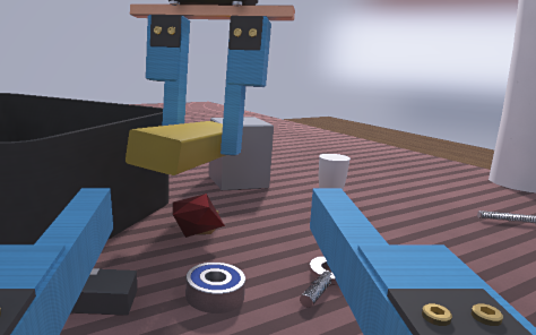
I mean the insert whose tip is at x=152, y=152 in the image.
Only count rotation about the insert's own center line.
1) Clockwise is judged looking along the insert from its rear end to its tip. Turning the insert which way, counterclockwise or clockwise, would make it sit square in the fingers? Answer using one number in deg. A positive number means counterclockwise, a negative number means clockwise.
-7
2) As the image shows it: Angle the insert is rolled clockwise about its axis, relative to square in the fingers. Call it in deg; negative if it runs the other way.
7
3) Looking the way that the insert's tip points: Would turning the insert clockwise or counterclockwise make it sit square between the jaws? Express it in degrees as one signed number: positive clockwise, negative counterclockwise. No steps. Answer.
7
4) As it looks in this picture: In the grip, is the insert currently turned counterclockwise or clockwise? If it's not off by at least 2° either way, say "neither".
Clockwise
